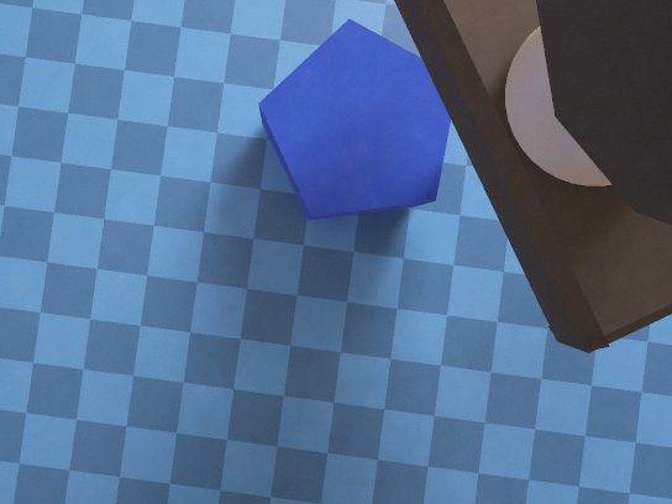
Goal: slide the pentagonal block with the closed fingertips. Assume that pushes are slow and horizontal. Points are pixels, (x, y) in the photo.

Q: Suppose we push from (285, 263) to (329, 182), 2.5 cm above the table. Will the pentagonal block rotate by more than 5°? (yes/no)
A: no
